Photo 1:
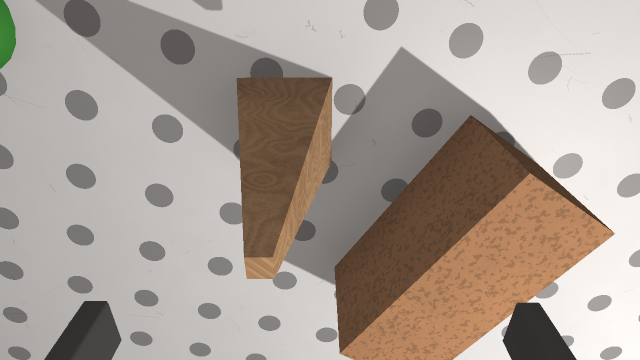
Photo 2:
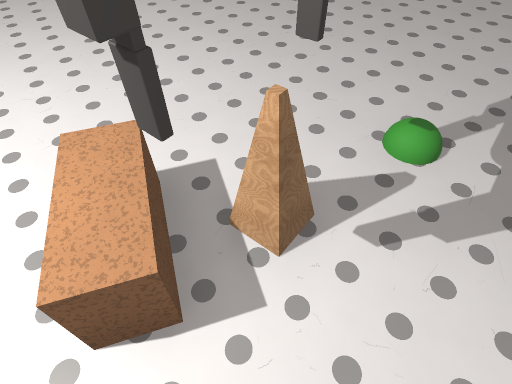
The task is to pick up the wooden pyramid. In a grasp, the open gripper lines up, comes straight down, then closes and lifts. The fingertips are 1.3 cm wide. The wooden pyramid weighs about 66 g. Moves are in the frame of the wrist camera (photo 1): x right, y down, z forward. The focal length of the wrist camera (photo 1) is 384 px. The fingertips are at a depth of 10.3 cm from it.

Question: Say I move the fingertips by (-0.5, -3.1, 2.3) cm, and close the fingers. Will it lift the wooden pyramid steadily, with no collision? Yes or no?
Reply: Yes

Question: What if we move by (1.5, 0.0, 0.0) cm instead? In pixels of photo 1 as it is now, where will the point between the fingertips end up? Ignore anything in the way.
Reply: (371, 321)

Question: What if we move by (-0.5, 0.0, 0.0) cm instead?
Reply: (293, 321)
